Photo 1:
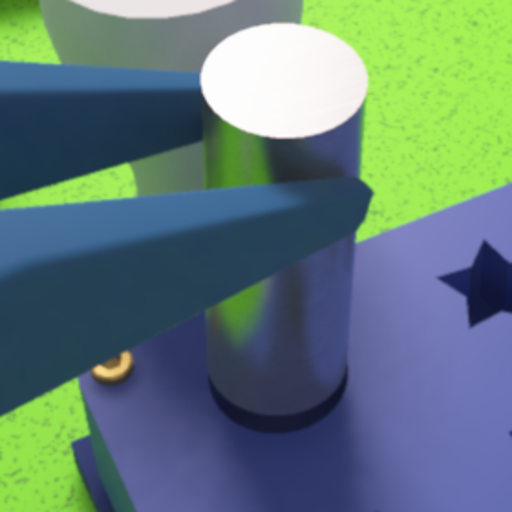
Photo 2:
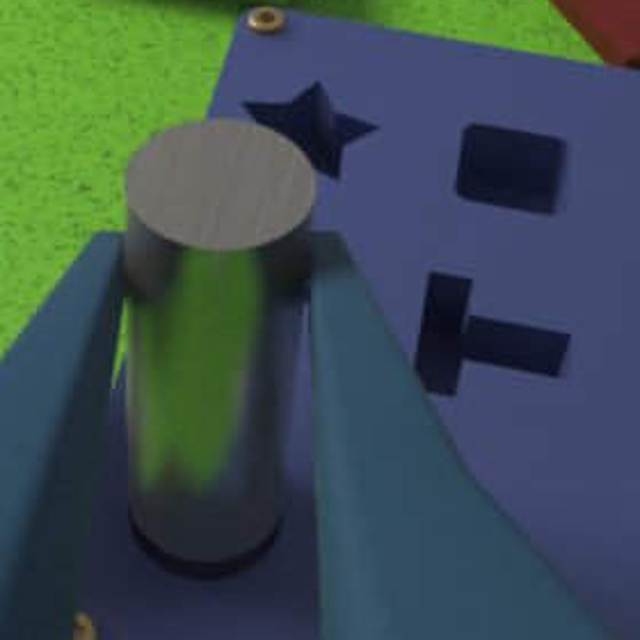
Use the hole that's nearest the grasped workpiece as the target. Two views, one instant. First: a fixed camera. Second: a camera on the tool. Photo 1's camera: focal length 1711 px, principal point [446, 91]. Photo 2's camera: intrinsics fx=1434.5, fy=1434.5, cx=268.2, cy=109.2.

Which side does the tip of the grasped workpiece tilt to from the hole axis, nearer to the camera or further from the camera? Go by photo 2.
Nearer
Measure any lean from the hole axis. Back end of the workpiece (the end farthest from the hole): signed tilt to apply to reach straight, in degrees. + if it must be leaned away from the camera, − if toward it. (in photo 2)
-4°
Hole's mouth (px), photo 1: [278, 374]
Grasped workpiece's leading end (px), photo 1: [277, 357]
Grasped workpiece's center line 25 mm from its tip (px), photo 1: [280, 248]
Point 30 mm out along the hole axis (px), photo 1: [269, 251]
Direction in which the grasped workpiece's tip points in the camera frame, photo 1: [-0.09, 0.73, 0.68]
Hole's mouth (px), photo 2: [206, 508]
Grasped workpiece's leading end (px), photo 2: [206, 492]
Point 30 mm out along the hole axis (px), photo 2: [211, 381]
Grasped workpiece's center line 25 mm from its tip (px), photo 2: [211, 373]
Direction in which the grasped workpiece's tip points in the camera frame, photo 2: [-0.05, 0.76, 0.64]
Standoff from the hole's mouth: 4.2 mm
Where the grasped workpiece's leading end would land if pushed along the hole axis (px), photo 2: [205, 508]
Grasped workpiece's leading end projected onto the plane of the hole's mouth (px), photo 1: [278, 373]
